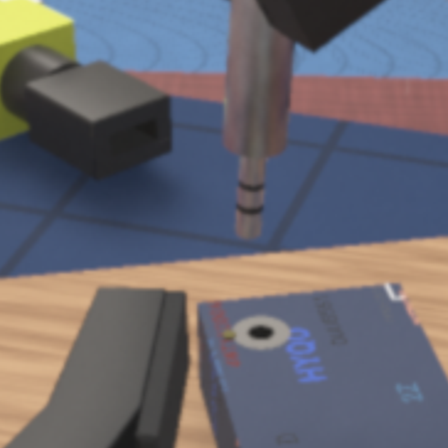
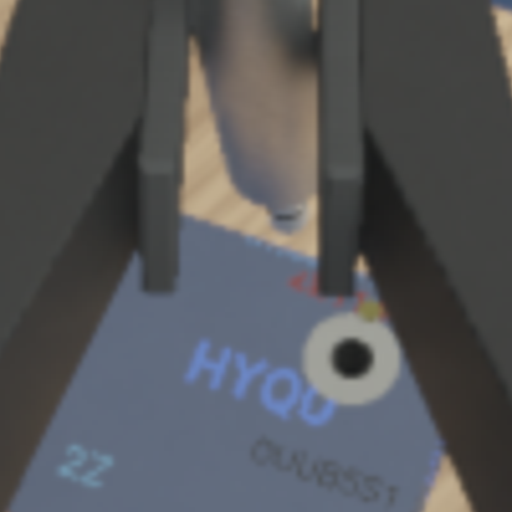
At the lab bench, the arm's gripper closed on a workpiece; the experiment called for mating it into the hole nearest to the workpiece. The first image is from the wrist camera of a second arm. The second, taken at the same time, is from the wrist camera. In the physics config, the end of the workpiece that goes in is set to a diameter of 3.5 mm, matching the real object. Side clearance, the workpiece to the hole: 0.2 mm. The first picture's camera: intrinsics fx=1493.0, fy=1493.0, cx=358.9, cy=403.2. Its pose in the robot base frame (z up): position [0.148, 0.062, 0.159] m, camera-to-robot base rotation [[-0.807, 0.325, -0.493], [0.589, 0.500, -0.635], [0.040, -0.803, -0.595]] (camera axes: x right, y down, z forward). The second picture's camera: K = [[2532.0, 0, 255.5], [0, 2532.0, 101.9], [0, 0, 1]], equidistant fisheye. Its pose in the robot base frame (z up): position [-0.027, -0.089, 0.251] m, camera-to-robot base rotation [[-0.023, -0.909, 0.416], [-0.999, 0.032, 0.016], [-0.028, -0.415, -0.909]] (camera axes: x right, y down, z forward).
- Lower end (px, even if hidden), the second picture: (288, 216)
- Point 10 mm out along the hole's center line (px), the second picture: (352, 321)
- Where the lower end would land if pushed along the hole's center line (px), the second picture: (292, 303)
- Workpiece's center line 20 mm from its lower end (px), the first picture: (257, 101)
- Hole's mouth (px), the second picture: (351, 358)
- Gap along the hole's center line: 21.0 mm
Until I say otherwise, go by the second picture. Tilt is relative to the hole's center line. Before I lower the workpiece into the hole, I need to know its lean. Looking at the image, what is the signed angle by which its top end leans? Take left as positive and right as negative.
3°
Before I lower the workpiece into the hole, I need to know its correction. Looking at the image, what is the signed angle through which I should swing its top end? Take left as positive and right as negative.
-3°
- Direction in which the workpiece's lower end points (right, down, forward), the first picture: [-0.11, 0.79, 0.60]
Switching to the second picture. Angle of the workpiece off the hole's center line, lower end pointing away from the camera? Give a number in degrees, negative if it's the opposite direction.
3
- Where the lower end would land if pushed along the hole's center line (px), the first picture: (248, 361)
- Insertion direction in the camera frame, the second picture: [0.03, 0.42, 0.91]
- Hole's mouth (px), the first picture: (261, 332)
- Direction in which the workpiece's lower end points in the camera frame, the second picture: [0.07, 0.37, 0.93]
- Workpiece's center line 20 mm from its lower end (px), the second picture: (273, 131)
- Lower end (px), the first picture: (247, 235)
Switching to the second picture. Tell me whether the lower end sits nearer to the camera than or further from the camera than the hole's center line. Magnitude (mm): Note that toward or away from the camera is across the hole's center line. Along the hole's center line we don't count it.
5.4 mm further
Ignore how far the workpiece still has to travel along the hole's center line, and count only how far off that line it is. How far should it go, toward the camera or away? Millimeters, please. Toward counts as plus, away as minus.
+5.4 mm
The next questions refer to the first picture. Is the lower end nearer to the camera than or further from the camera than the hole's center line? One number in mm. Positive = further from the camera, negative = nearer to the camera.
-7.4
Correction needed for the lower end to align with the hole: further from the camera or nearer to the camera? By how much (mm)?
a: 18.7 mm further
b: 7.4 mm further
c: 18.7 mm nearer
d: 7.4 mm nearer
b
